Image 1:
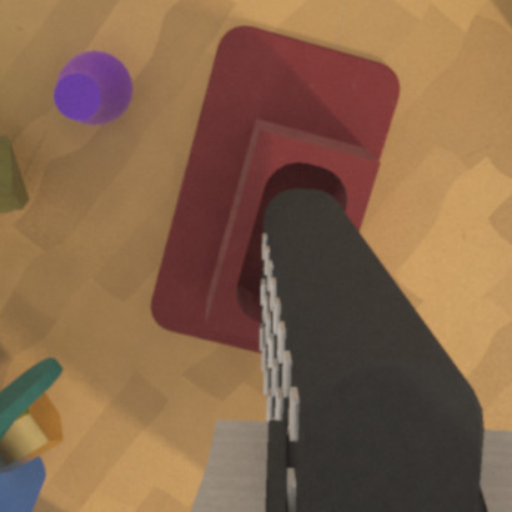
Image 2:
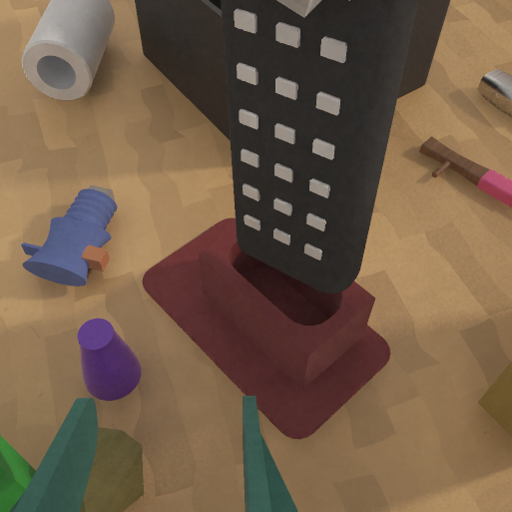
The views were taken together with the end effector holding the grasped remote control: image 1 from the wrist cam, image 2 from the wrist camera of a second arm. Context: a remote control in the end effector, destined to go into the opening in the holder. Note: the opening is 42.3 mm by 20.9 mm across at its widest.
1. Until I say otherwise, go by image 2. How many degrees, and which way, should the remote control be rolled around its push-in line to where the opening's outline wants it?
14° clockwise.

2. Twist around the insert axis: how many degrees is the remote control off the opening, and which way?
14°, counterclockwise

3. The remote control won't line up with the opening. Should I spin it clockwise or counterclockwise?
Spin it 14° clockwise.

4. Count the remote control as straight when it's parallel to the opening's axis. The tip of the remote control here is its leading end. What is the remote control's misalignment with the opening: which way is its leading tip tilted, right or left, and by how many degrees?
Right, 2 degrees

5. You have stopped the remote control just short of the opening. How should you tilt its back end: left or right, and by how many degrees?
Right, 2°

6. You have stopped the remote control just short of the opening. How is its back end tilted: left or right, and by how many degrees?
Left, 2°

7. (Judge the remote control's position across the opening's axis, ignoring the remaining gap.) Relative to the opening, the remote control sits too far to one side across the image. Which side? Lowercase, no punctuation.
right

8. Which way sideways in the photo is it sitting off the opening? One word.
right
